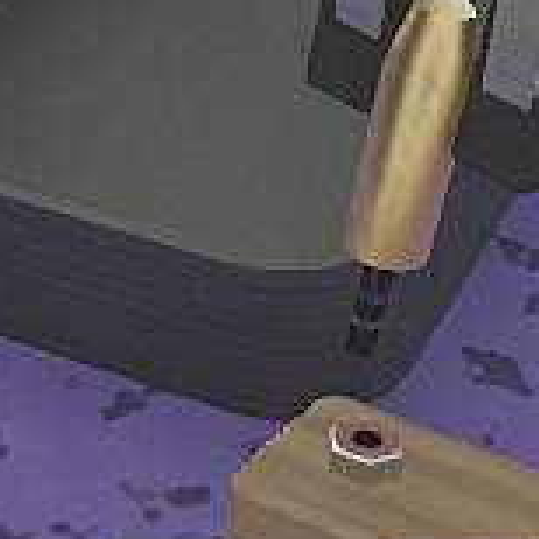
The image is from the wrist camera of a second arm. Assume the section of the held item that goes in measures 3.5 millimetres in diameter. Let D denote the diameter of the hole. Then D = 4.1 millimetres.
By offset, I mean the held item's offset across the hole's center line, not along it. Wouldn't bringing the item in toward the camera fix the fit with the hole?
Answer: No
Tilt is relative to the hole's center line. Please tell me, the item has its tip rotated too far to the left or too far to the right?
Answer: Too far to the left.
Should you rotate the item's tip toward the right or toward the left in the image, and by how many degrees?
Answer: Toward the right, 4°
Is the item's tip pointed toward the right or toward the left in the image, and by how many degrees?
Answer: Toward the left, 4°
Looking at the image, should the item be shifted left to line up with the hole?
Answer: No
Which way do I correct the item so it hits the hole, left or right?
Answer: right
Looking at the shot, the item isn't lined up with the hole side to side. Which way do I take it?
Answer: Right
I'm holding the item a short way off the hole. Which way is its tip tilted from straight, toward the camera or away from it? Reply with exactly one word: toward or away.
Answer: away
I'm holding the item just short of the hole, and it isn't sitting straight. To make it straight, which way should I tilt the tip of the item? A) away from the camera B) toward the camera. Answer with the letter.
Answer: B
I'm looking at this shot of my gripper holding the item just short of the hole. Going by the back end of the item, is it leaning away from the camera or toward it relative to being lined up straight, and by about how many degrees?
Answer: Toward the camera, 2°
